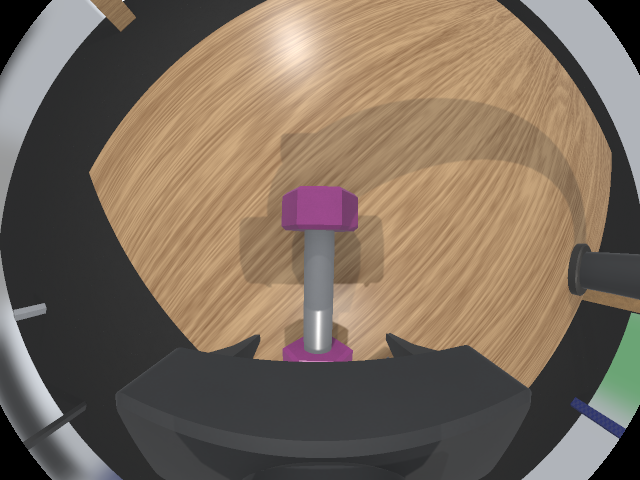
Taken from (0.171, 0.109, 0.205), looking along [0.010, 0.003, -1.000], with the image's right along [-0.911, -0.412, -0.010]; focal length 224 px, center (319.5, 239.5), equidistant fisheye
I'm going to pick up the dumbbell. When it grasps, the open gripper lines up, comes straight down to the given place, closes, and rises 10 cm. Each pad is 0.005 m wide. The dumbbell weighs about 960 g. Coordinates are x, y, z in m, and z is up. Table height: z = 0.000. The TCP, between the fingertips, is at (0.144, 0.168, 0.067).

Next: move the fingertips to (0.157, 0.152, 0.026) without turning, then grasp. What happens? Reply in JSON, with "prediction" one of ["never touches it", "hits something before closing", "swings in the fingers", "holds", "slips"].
{"prediction": "holds"}
